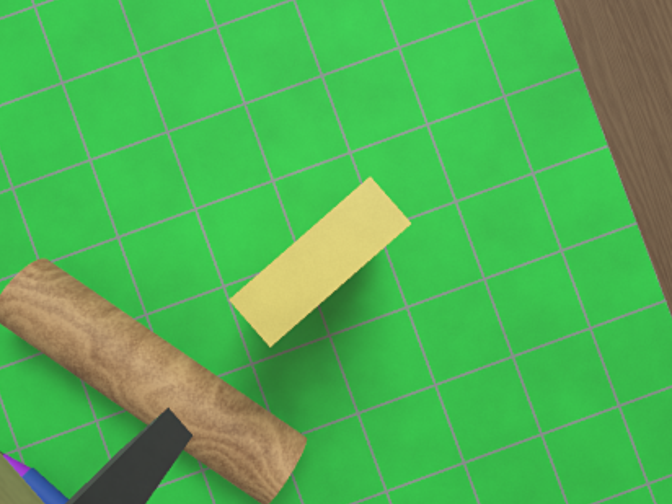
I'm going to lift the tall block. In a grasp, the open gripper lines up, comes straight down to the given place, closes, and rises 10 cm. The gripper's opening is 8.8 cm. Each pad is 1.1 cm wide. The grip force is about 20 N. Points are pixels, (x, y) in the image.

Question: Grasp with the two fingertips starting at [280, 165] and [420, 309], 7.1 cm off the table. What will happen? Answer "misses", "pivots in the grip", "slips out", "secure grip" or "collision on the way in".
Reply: secure grip
